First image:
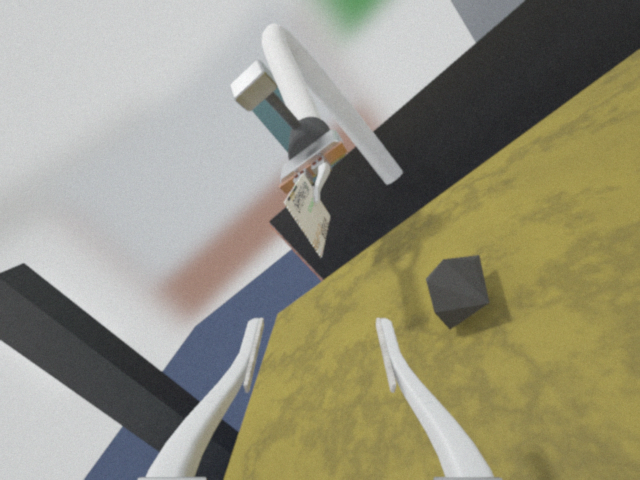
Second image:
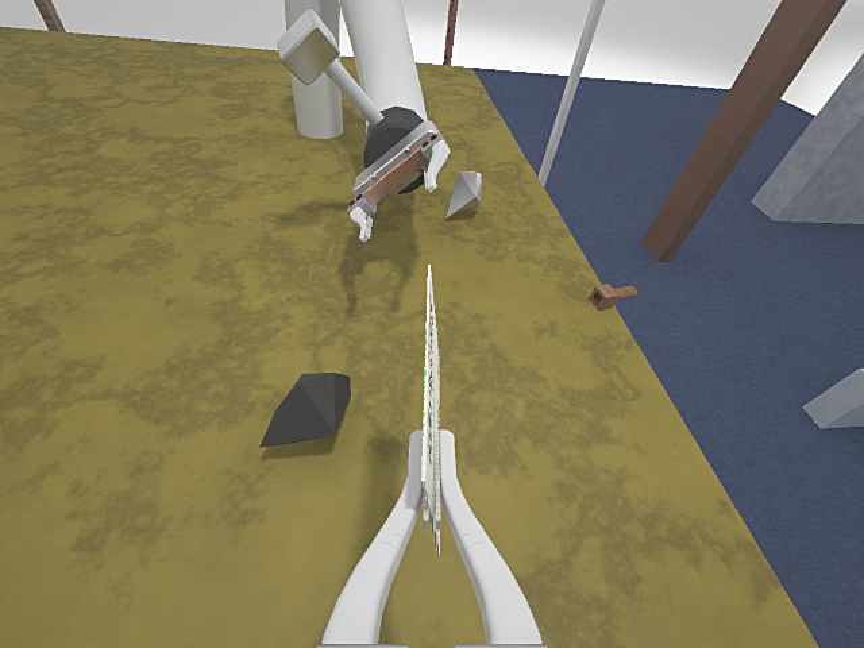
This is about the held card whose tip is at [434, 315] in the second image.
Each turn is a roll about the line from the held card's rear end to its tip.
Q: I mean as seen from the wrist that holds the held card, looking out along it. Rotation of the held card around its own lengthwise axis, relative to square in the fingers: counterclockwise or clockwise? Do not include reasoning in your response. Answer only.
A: Counterclockwise
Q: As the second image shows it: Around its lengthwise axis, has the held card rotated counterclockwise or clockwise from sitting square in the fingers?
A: Counterclockwise
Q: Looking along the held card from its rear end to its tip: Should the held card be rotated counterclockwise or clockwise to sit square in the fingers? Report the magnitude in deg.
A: Clockwise, 4°
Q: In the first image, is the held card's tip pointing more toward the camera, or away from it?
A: Toward
